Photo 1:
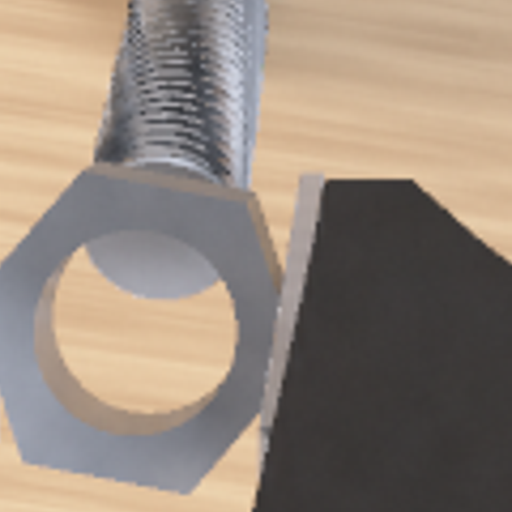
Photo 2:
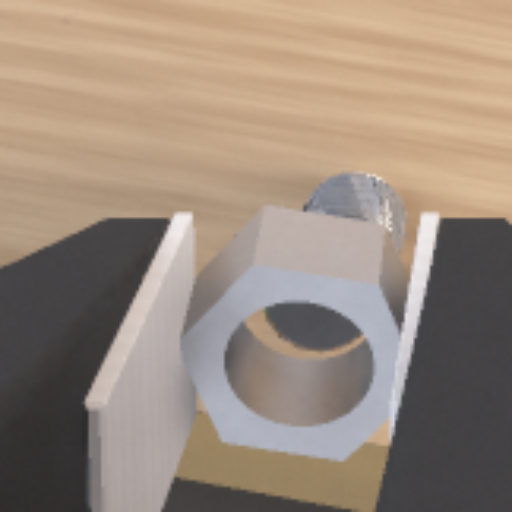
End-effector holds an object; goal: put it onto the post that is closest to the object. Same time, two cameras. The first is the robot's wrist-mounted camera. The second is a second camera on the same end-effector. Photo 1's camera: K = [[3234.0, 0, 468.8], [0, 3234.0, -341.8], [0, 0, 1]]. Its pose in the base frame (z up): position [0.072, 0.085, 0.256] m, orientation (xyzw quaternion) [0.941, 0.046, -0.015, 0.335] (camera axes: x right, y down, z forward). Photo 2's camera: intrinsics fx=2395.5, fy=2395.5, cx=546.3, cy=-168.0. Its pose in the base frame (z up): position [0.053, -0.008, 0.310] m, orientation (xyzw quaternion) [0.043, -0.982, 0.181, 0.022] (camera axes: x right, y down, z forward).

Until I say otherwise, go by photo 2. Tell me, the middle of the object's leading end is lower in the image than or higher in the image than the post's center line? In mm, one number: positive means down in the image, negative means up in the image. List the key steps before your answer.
Leading end at [309, 299], post at [320, 293]
Gap along the axis ≈ 6.3 mm
Pushed straight on, it lands at [320, 278]
Its miss has a component of 15.0 px up in the image
Scale that way ≈ 15.47 px/mm
Offset = 15.0 / 15.47 = 1.0 mm
Final answer: -1.0

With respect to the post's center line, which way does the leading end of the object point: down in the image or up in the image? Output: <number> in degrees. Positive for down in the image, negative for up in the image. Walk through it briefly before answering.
Leading end at [309, 299]
10 mm back along its center line: [294, 397]
If it were straight, that would be at [290, 336]
The difference has a component of 64.6 px down in the image
At about 17.24 px/mm, that's 64.6 / 17.24 = 3.7 mm
Its rear end leans asin(3.7 / 10) = 22° that way, so its leading end points up in the image
Final answer: -22

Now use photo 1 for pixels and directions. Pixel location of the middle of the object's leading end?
[150, 314]

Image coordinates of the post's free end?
[161, 231]

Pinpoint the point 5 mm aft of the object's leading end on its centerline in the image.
[139, 327]

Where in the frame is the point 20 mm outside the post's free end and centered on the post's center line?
[122, 453]

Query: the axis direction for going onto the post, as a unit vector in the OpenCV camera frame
[-0.01, -0.29, 0.96]

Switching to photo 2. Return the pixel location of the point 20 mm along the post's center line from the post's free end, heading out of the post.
[283, 368]

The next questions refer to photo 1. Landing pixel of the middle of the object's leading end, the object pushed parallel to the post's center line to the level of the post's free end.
[161, 249]
